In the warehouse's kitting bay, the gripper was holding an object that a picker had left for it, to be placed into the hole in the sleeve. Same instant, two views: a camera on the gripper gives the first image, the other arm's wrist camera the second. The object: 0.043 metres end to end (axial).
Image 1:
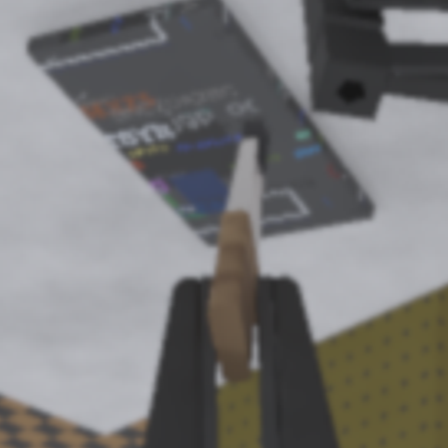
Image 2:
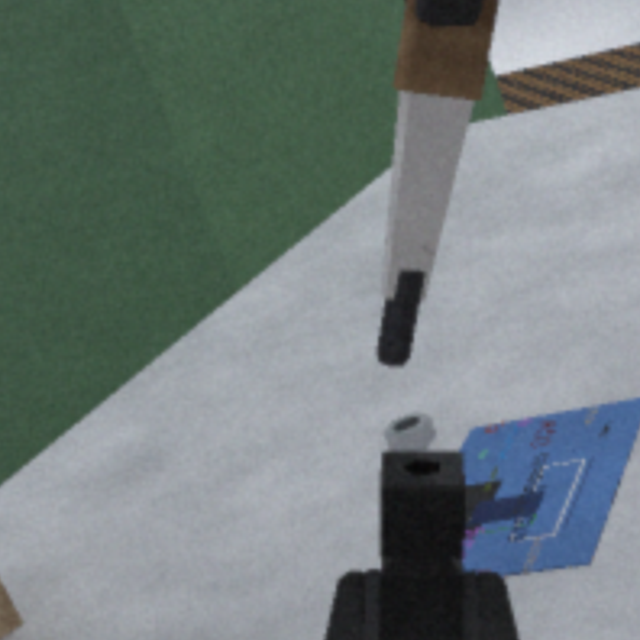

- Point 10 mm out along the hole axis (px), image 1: (358, 145)
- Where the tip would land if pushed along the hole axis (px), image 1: (253, 98)
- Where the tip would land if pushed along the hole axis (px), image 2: (391, 417)
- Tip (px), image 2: (391, 363)
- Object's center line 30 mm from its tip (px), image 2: (445, 47)
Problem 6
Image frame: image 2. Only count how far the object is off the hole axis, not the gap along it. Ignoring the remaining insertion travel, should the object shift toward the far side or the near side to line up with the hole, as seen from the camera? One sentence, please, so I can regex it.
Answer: It should shift toward the near side.
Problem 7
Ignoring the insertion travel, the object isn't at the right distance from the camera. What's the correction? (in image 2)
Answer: Bring it closer to the camera.
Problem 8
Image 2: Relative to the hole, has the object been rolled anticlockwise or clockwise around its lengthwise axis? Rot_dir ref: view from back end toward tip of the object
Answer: Anticlockwise
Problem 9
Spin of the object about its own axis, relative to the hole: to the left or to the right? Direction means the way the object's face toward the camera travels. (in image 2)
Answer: Right
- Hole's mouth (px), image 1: (351, 92)
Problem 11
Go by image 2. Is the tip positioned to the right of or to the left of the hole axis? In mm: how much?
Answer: Left, 3.0 mm
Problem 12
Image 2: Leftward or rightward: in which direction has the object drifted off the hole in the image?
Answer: Leftward
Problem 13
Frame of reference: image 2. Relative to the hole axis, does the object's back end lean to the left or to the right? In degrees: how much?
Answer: Right, 9 degrees
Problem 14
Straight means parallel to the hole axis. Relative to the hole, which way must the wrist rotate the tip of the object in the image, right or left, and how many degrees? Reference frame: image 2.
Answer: Right, 9 degrees
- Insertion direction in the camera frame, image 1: [0.00, -0.66, 0.75]
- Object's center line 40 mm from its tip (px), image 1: (232, 324)
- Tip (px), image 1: (255, 128)
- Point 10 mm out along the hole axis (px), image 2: (423, 368)
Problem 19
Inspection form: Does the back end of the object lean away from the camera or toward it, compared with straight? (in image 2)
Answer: The back end leans 7° away from the camera.
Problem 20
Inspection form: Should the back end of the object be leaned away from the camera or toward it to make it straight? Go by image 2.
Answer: The back end should be leaned 7° toward the camera.
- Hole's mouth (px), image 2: (422, 467)
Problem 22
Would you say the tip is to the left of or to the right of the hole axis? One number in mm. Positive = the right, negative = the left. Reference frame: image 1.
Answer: -11.3
